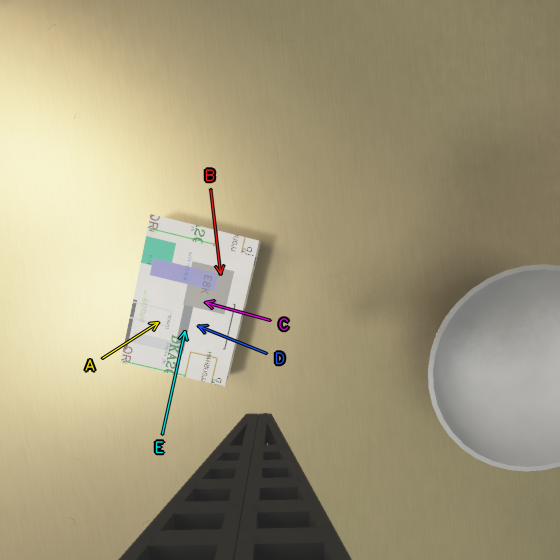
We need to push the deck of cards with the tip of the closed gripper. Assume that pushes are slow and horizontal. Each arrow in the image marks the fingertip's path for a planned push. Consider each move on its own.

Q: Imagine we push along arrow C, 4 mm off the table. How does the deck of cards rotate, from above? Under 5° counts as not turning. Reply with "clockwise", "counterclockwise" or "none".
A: none

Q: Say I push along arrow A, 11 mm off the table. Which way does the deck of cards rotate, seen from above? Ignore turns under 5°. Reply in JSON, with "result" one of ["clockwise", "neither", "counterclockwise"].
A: {"result": "counterclockwise"}
